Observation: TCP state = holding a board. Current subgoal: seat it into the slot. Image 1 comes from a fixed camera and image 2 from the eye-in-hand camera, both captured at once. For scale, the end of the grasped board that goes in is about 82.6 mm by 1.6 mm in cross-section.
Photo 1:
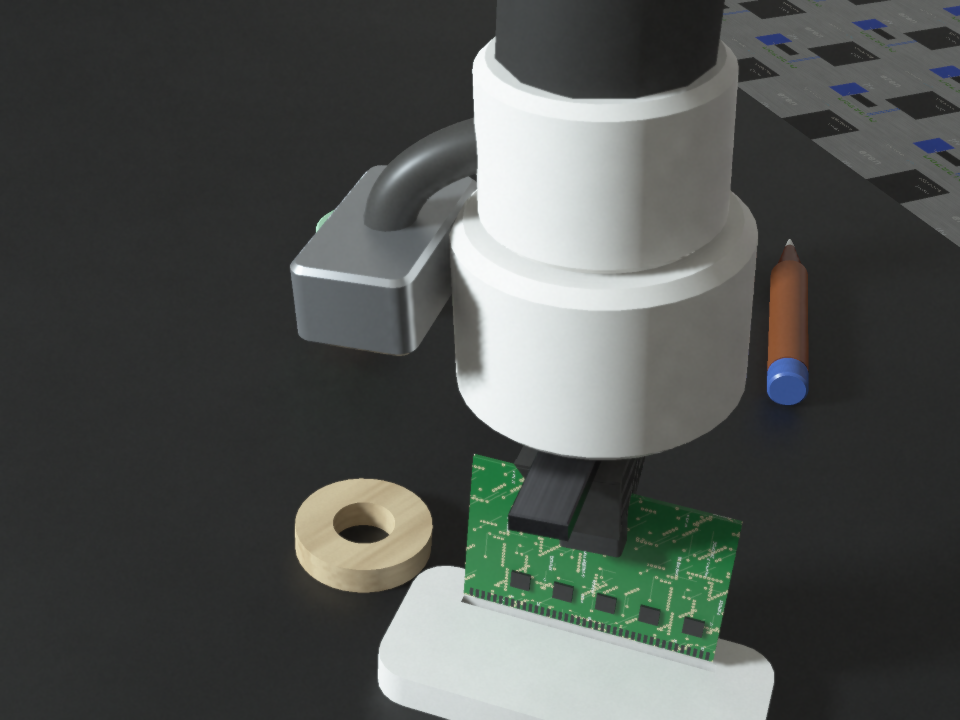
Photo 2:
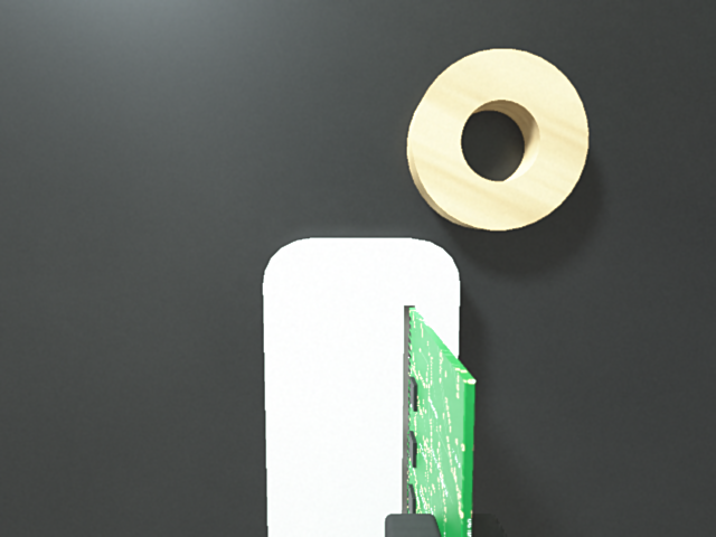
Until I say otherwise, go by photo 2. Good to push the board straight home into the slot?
Yes. It's lined up and straight, so guide it straight in.
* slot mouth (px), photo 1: x=586, y=633
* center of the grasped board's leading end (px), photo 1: x=586, y=626
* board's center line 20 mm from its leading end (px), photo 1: x=592, y=580
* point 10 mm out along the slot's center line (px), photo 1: x=589, y=610
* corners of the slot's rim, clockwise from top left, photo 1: x=465, y=595, x=715, y=665, x=713, y=672, x=461, y=602
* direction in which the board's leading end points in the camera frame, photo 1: [-0.06, 0.81, 0.58]
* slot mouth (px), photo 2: x=407, y=452
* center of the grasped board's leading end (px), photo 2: x=410, y=455
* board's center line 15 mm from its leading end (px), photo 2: x=418, y=486
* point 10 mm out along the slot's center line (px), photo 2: x=412, y=472
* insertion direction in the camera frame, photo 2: [-0.02, -0.10, 1.00]
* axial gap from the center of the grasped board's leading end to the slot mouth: 2.5 mm
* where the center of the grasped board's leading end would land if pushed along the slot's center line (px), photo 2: x=409, y=451
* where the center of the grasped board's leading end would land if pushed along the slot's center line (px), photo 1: x=585, y=631

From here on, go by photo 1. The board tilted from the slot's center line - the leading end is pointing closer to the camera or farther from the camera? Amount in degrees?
0.0°
